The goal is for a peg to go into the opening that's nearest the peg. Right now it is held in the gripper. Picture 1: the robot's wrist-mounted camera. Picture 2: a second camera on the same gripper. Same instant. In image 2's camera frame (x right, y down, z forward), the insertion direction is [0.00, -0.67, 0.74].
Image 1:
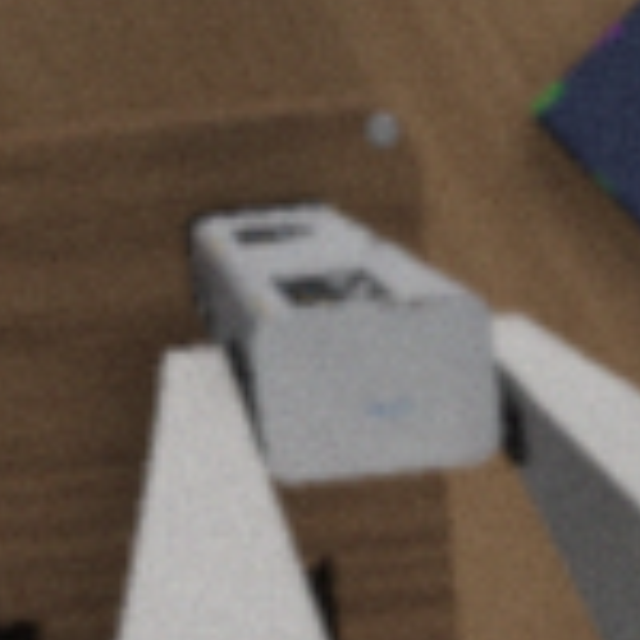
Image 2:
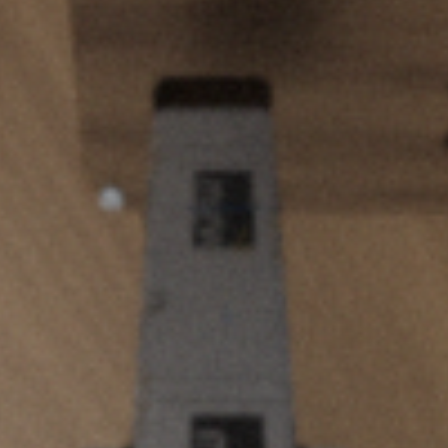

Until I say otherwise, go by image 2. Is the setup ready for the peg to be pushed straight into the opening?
Yes. It's lined up and straight, so push it straight in.
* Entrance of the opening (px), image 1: [260, 258]
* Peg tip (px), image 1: [268, 266]
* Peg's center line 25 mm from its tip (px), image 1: [285, 286]
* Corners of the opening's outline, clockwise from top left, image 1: [183, 213], [328, 197], [338, 302], [193, 318]
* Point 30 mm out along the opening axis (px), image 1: [281, 280]
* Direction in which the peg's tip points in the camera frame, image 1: [0.02, -0.15, 0.99]
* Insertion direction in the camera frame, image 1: [0.02, -0.15, 0.99]
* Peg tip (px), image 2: [212, 148]
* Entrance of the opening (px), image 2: [212, 115]
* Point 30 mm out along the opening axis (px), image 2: [212, 205]
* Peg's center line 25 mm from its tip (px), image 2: [213, 227]
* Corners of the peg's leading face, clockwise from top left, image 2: [151, 109], [273, 109], [270, 185], [154, 185]
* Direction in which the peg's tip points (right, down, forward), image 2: [0.00, -0.67, 0.74]
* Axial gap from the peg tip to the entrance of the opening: 11.5 mm
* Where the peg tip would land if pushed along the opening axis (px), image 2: [212, 116]
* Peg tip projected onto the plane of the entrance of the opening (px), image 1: [260, 258]
